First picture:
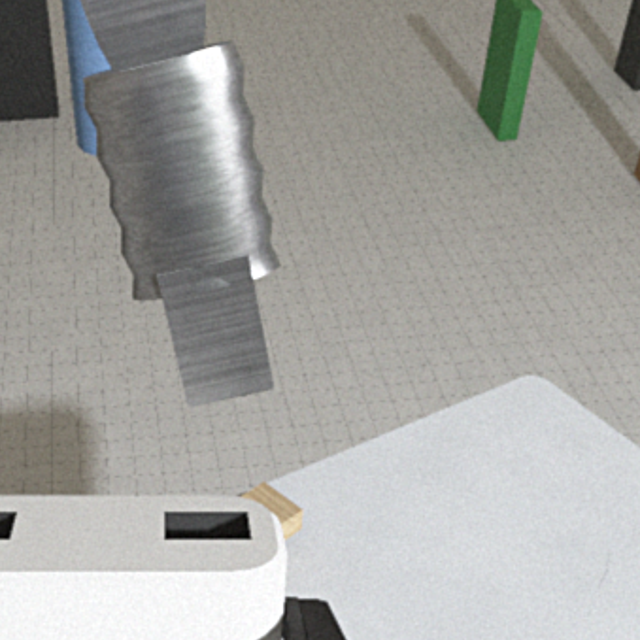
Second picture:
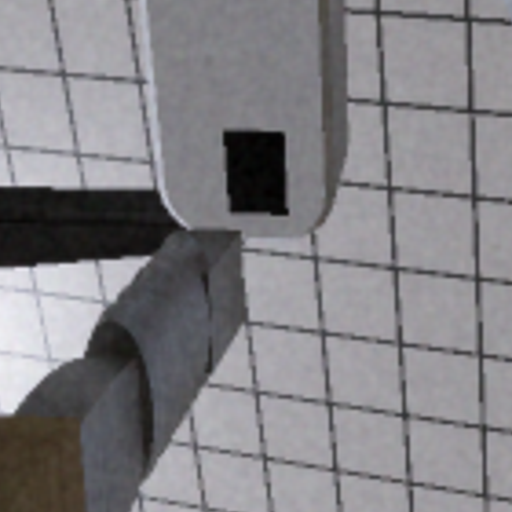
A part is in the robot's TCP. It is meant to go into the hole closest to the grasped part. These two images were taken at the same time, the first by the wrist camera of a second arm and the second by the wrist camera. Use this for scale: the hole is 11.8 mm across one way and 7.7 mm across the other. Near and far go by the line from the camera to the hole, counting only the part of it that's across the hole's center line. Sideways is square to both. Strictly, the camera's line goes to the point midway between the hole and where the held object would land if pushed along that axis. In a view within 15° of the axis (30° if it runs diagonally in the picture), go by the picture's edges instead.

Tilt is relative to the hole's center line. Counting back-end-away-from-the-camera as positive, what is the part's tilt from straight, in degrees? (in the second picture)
-12 degrees
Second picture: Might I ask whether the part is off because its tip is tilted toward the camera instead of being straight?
No
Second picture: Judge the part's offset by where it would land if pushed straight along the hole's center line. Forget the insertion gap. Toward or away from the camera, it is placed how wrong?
Too far away from the camera
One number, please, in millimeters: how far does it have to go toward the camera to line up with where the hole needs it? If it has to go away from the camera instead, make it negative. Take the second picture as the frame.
+2.7 mm
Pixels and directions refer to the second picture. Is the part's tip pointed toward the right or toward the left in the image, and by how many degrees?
Toward the right, 5°
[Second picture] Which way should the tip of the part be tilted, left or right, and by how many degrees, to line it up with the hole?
Left, 5 degrees
